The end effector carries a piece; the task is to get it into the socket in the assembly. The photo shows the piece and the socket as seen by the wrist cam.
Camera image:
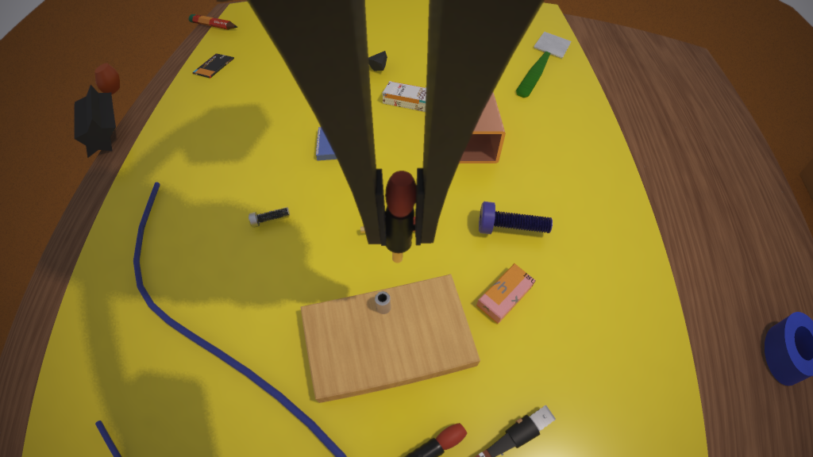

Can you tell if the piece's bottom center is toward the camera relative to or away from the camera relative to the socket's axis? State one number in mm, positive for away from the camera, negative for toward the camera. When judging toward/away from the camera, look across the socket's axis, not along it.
-6.8
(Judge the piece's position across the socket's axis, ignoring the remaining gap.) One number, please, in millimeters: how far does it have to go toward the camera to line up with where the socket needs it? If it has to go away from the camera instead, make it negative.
-6.8 mm
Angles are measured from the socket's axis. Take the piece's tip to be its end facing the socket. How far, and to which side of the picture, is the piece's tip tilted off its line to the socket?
3.1° to the left
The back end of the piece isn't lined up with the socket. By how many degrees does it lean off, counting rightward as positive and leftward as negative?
+3.1°
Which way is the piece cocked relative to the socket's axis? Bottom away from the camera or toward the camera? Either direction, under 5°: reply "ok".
ok
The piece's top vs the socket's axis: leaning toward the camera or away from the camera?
away
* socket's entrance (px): (382, 297)
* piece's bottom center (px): (397, 258)
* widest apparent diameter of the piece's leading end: 11 px
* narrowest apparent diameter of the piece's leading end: 9 px
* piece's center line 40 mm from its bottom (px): (401, 184)
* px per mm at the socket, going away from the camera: 1.9
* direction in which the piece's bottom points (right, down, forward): [-0.05, 0.61, 0.79]
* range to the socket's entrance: 20.1 cm
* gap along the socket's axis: 48.4 mm
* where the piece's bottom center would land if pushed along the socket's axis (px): (399, 309)
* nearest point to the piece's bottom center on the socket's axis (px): (376, 244)
